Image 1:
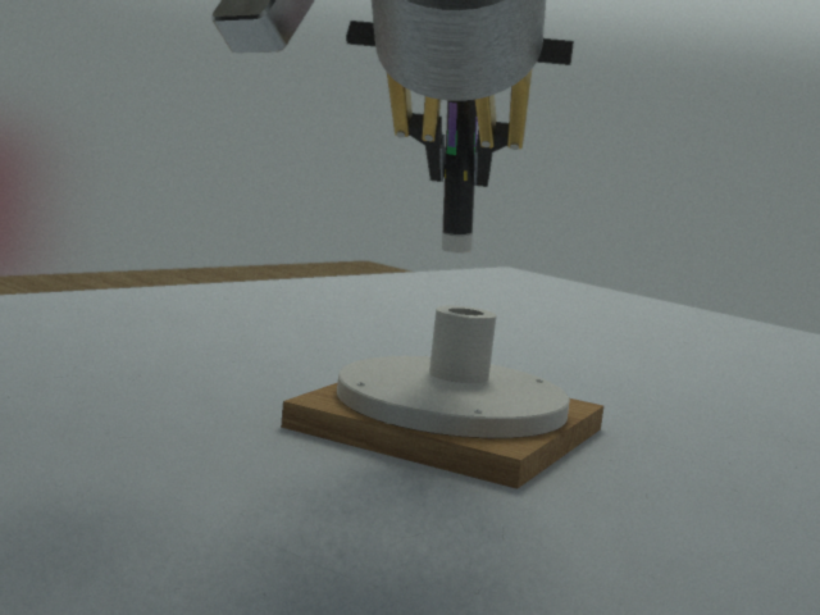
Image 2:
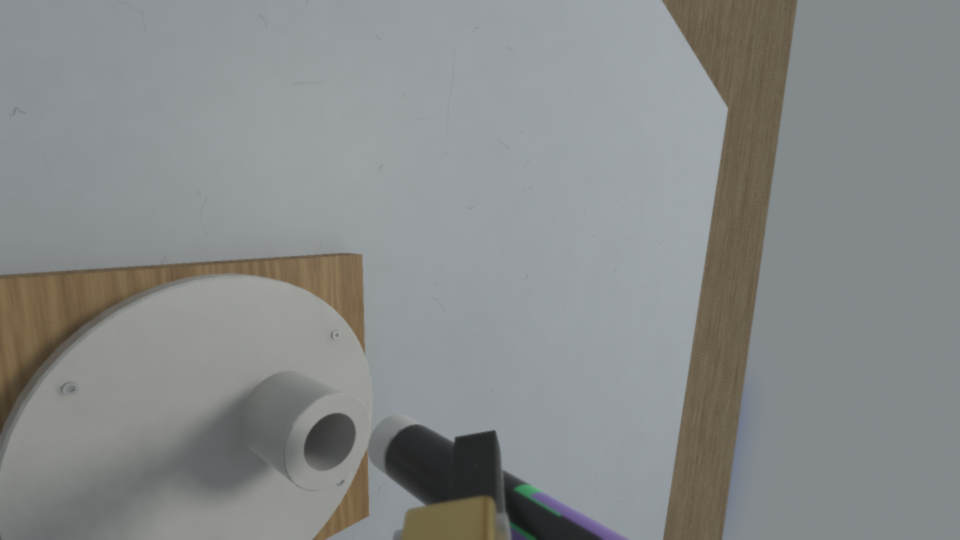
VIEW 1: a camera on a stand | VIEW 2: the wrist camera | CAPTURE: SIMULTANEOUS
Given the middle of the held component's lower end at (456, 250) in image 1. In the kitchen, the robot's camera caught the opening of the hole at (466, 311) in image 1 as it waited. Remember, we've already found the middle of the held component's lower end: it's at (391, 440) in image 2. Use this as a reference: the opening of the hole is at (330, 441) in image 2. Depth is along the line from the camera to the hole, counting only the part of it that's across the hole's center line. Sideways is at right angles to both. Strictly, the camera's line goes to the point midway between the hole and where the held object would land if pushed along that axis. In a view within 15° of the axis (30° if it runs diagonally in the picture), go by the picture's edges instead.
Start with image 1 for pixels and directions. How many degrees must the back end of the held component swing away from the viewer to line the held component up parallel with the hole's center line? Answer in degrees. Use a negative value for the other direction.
+6

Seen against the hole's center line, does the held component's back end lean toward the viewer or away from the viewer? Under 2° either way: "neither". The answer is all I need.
Toward

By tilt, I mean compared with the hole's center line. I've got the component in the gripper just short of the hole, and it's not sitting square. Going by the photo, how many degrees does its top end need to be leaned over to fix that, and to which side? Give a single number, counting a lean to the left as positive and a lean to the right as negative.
-4°

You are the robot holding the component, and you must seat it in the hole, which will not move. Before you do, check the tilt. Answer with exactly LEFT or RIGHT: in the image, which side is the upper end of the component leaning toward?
LEFT

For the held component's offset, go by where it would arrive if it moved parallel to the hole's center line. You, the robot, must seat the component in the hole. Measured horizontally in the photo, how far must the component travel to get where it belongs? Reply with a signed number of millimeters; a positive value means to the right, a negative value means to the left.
+9.2 mm

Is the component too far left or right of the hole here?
left

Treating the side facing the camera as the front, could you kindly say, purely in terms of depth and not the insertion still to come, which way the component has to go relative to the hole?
Toward the front

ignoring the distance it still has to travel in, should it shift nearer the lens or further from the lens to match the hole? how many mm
nearer the lens, 5.9 mm
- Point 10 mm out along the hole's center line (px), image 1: (468, 294)
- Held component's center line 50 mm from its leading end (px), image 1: (460, 162)
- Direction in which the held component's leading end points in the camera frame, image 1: [-0.03, 0.96, 0.27]
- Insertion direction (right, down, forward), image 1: [-0.10, 0.98, 0.18]
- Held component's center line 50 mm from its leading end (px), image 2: (501, 512)
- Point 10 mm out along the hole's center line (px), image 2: (346, 450)
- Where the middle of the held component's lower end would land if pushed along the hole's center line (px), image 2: (334, 411)
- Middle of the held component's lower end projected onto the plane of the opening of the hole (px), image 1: (450, 308)

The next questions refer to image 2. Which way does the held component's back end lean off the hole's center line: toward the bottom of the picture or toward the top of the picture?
Down

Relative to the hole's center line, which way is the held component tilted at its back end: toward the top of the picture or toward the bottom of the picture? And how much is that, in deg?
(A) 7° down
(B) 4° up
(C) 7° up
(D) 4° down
D

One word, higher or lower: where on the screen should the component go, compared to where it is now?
lower

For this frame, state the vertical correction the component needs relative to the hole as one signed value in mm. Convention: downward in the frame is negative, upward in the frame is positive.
-9.3 mm
